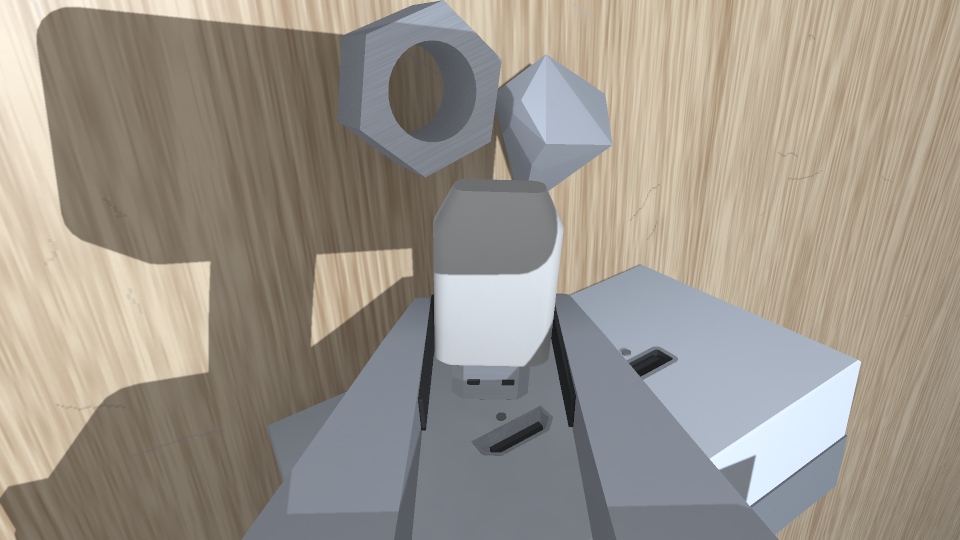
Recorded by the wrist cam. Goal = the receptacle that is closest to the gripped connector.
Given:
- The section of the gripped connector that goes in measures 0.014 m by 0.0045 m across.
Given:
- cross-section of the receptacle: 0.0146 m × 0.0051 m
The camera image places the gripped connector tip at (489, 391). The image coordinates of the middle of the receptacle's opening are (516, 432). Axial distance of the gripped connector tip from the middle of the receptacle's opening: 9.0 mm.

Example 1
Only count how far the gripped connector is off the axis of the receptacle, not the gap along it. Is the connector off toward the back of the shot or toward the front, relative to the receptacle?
Toward the back

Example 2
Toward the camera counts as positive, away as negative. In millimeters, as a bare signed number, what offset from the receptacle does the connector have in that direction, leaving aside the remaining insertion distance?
-2

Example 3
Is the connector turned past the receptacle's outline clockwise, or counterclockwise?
clockwise

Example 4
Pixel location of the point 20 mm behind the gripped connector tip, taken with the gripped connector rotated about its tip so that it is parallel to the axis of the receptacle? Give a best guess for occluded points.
(475, 298)

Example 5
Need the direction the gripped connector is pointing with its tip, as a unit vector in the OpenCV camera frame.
[-0.03, 0.88, 0.48]

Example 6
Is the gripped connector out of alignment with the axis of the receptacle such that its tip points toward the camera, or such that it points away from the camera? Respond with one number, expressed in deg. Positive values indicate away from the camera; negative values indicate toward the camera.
3

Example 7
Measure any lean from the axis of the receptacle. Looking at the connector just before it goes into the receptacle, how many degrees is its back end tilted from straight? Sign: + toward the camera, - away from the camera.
+3°

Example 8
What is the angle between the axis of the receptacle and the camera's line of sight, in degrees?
47 deg

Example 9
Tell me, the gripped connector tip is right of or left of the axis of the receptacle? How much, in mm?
left, 4 mm

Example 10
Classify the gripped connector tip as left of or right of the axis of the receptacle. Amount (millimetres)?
left, 4 mm

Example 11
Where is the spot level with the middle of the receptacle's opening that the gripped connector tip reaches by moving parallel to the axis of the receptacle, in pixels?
(495, 428)
